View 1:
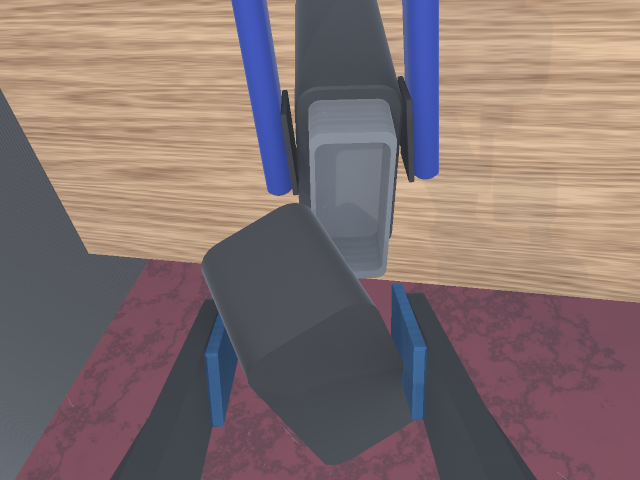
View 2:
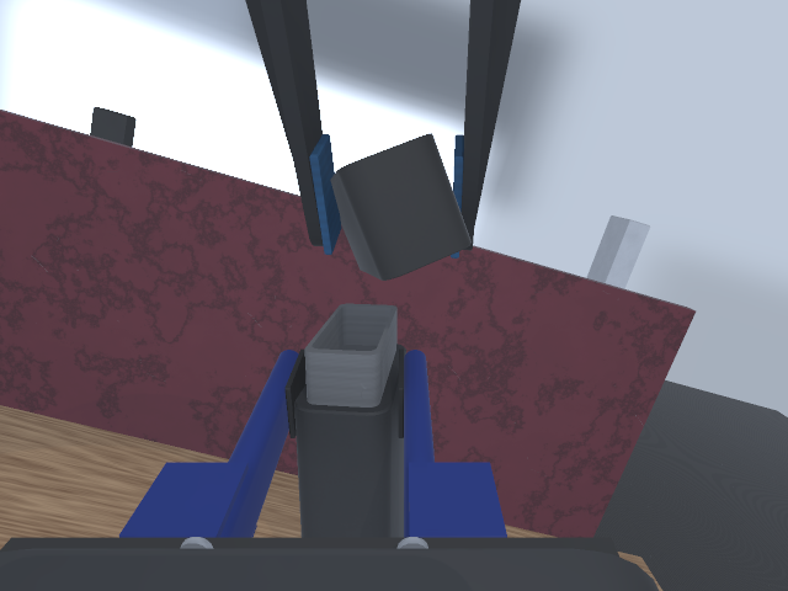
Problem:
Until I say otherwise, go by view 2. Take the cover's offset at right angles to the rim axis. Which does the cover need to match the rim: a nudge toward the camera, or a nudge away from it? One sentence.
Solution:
It needs a nudge toward the camera.

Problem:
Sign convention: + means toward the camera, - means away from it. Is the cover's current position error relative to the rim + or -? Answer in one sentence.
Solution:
The error is -.

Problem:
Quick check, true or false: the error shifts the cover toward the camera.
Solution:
False

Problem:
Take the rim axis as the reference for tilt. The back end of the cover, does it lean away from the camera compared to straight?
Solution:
Yes

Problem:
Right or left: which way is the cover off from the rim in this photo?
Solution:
It's off to the right.

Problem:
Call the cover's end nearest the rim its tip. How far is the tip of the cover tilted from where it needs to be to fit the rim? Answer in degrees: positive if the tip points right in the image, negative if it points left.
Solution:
+22°
